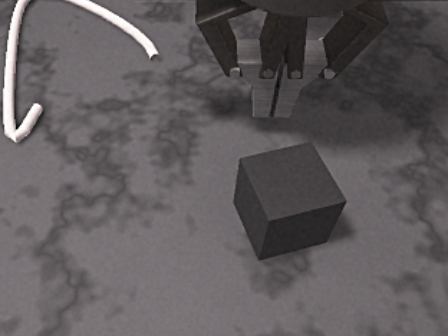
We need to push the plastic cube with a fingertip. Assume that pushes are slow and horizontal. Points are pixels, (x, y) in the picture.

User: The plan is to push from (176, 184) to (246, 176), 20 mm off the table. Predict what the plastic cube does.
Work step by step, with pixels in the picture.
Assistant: In the picture, it goes mostly right.
The center of mass is at (284, 201). Projected to the push's height, it's at (285, 197).
The push's line passes above the center of mass.
Pushing right, above the center of mass, turns it clockwise.
Answer: It slides, and turns clockwise by about 20° (seen from above).
